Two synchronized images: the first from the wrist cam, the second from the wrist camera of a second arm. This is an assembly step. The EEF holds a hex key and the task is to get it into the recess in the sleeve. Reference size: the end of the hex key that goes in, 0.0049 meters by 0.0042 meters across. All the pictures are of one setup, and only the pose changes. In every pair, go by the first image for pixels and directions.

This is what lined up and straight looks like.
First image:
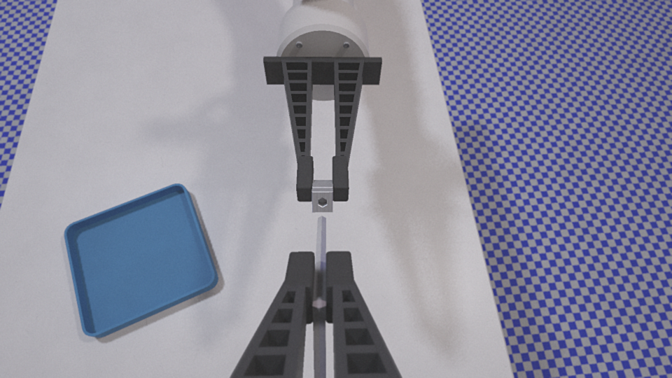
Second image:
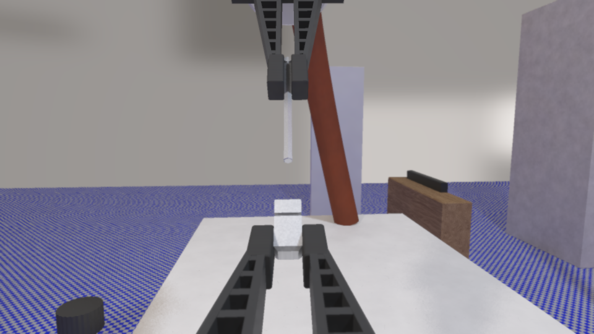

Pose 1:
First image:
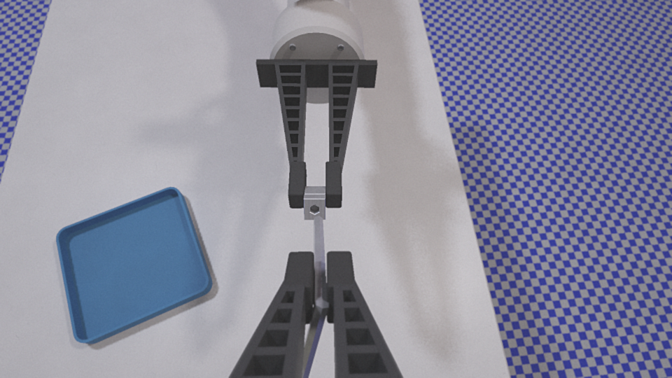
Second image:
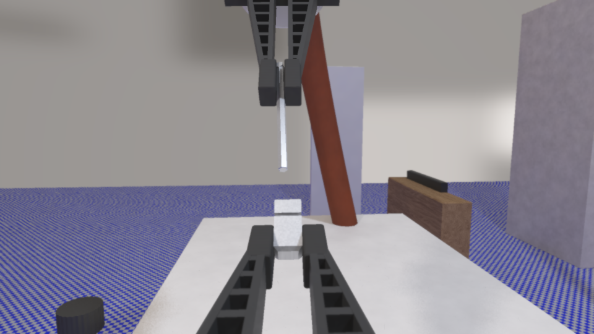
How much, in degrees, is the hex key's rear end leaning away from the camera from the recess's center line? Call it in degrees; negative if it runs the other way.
0

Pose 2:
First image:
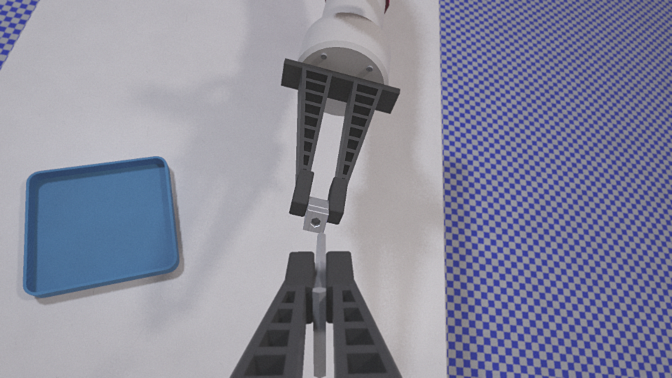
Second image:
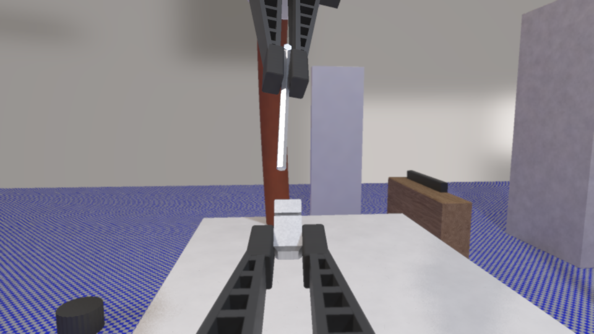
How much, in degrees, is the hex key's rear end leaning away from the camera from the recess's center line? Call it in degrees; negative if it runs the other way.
-10
